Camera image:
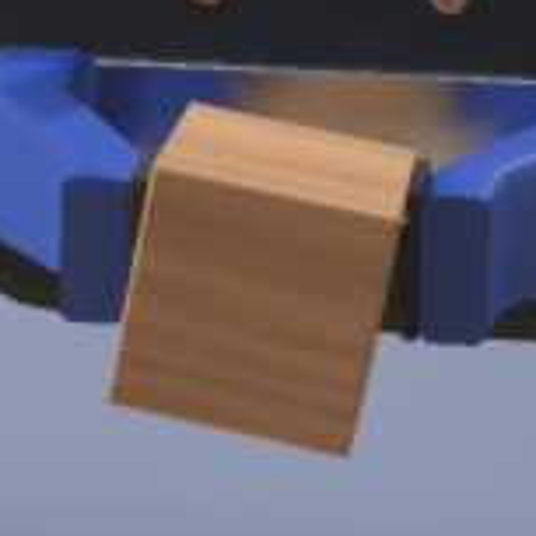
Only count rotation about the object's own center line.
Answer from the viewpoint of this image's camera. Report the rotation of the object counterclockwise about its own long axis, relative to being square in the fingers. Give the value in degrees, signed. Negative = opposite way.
-10
